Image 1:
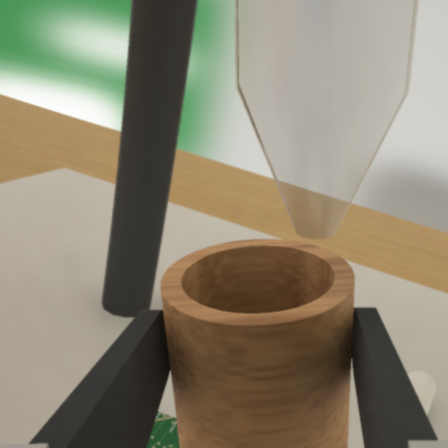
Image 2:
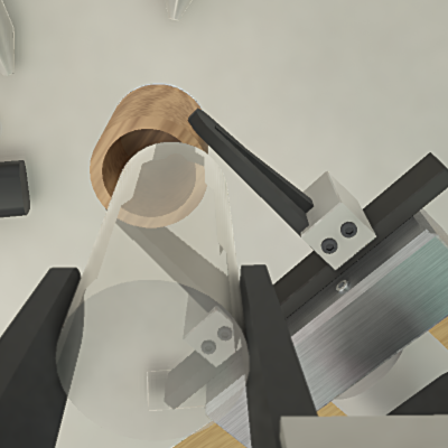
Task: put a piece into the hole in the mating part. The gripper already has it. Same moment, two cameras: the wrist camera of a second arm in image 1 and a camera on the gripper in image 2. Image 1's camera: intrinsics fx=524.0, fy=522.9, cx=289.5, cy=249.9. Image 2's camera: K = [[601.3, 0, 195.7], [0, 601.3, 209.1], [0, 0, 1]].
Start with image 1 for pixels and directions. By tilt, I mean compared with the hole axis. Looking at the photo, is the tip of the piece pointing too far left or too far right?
It's pointing too far left.

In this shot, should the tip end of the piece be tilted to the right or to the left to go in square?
It should be tilted to the right.

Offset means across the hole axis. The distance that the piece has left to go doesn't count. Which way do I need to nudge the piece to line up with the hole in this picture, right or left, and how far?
Left, 10.8 mm

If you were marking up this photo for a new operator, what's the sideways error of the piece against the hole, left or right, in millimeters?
Right, 10.8 mm

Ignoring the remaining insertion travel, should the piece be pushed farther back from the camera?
Yes.

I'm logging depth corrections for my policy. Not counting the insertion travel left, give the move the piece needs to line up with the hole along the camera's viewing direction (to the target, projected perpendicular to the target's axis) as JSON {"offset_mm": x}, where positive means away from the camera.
{"offset_mm": 2.2}

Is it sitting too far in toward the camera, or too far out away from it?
Too far in toward the camera
